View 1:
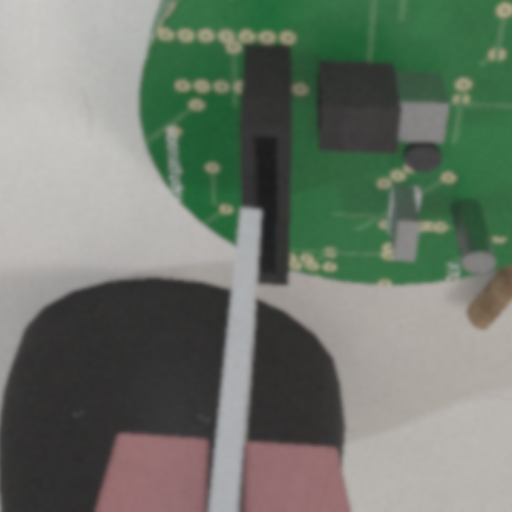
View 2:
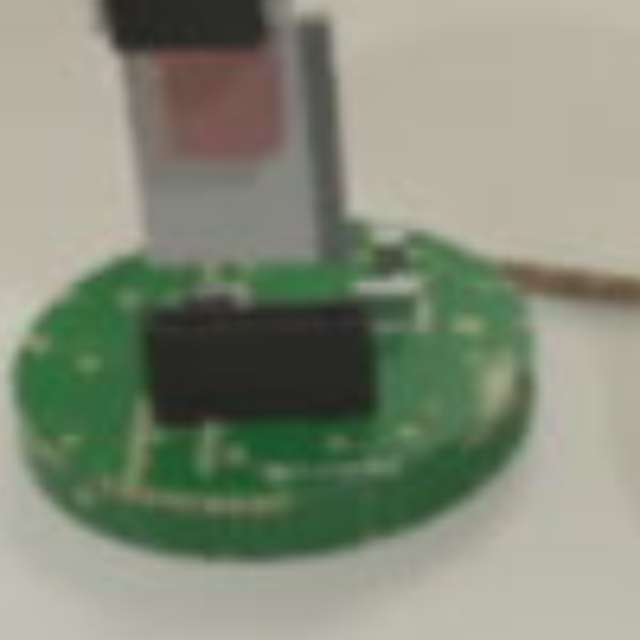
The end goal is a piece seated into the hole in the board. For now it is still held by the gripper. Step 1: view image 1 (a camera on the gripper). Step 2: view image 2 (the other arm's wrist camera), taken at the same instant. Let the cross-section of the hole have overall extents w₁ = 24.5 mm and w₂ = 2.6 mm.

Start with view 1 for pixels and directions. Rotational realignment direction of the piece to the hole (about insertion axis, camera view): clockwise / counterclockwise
counterclockwise

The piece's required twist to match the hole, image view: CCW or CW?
CCW

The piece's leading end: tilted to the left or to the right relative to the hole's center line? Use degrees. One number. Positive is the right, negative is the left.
2

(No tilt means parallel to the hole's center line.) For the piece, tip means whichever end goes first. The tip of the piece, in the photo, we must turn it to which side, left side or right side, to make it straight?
left

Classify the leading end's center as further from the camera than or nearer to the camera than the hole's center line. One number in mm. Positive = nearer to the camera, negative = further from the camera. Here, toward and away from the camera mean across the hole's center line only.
-0.1

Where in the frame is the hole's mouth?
[265, 211]

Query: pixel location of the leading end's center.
[247, 280]

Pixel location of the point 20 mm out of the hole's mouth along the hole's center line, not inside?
[261, 388]

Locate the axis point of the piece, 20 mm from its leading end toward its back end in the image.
[228, 493]

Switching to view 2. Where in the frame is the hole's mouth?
[256, 315]

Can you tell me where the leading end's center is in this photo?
[249, 259]

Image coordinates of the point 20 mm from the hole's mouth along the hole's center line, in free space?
[241, 168]

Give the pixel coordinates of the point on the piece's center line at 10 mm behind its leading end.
[241, 186]

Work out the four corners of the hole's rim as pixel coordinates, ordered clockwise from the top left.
[156, 314], [358, 304], [357, 315], [153, 325]

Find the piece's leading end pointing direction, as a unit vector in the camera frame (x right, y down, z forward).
[0.03, 0.87, 0.49]

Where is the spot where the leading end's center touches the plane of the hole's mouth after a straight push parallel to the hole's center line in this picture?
[256, 323]

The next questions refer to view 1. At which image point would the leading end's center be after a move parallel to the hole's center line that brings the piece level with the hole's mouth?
[250, 211]

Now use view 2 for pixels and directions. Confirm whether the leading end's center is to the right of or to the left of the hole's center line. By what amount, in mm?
Left, 0.2 mm

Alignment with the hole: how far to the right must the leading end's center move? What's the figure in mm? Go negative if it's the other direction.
0.2
